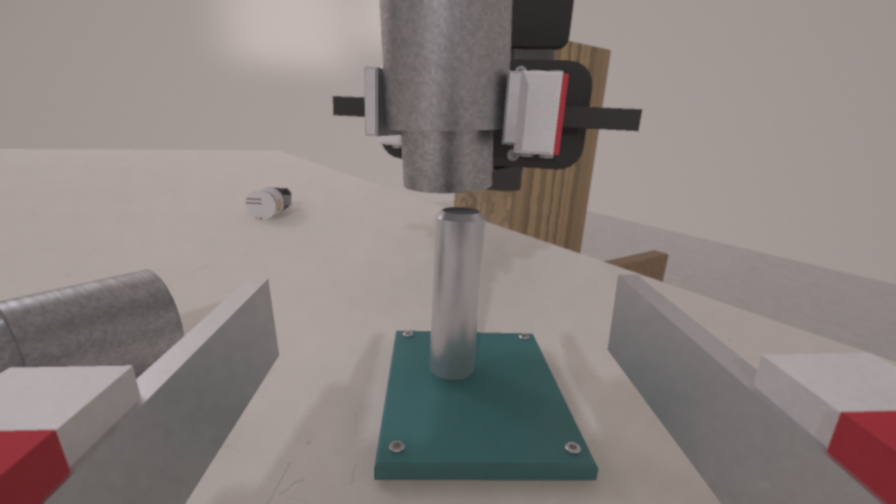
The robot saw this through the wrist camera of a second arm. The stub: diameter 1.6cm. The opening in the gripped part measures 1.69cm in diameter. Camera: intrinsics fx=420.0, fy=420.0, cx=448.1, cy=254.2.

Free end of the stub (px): x=460, y=210
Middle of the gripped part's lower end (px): x=447, y=185
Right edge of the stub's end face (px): x=479, y=211
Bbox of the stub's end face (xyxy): [442, 206, 479, 214]
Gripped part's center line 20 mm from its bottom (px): x=446, y=118
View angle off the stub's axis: 78°
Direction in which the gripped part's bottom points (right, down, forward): [0.01, 0.94, 0.33]
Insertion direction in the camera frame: [-0.05, 0.95, 0.30]
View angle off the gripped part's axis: 80°
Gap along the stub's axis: 7.8 mm
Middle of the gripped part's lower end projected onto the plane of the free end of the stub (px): x=446, y=209
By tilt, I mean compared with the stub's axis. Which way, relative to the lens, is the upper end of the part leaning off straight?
Toward the lens
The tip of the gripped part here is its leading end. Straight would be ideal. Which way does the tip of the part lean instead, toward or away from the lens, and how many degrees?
Away from the lens, 2°
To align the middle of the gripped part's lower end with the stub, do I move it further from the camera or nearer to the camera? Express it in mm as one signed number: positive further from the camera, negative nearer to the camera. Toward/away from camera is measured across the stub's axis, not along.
-0.8
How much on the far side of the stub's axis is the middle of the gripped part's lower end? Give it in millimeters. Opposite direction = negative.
+0.8
